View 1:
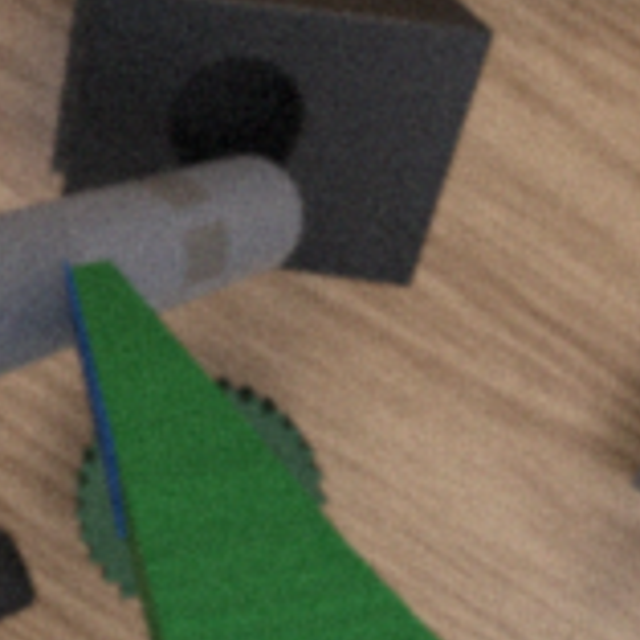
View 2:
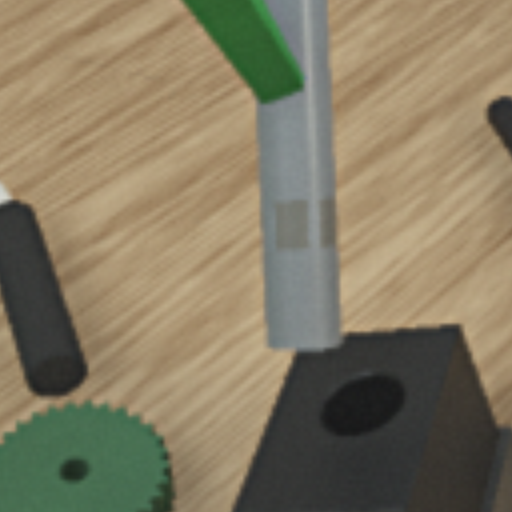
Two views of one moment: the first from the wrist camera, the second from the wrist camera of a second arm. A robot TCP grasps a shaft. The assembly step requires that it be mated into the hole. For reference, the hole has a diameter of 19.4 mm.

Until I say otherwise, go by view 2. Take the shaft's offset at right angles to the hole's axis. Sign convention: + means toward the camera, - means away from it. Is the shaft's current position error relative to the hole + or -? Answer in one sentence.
The error is -.

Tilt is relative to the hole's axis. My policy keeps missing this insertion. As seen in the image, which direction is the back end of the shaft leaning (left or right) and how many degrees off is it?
Right, 22 degrees

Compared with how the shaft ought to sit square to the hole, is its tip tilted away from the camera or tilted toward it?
Toward it

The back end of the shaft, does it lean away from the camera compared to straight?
Yes

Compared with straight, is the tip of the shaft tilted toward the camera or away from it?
The tip is tilted 27° toward the camera.

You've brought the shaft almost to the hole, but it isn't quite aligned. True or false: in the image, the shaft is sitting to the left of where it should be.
True

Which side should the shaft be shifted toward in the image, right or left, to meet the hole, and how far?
Right, 6.3 mm

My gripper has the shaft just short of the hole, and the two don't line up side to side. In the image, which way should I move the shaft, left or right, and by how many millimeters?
Right, 6.3 mm
